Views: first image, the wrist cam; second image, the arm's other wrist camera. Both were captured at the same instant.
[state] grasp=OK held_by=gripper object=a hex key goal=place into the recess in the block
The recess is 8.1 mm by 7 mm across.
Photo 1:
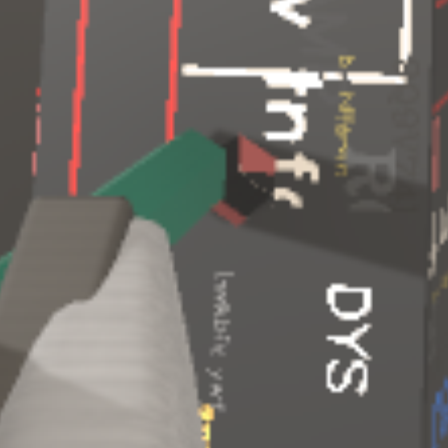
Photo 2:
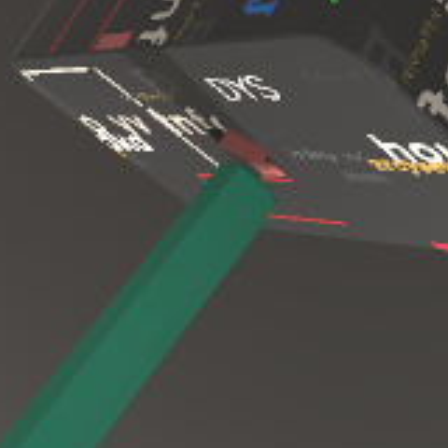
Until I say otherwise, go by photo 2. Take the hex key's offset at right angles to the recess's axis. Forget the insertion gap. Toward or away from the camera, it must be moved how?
Toward the camera
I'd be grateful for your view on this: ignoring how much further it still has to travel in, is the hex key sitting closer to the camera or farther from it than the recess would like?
farther
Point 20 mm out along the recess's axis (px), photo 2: (149, 315)
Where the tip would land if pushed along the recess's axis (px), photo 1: (197, 166)
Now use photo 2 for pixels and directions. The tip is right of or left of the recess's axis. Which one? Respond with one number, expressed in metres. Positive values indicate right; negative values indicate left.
0.0029
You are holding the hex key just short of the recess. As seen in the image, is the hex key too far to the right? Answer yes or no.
Yes
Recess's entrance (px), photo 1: (238, 180)
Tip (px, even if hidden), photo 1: (189, 172)
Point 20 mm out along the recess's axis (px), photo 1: (147, 253)
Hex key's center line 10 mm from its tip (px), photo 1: (160, 196)
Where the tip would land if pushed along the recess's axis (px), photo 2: (259, 166)
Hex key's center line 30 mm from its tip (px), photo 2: (70, 415)
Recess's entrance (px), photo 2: (240, 146)
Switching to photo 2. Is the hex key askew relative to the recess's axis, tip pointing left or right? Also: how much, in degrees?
Right, 10 degrees
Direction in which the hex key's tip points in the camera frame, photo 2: [0.55, -0.68, 0.48]
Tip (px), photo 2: (251, 181)
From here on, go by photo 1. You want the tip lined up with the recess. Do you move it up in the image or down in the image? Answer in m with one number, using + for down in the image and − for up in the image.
0.0011
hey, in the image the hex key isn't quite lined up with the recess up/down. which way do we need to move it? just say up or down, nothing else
down
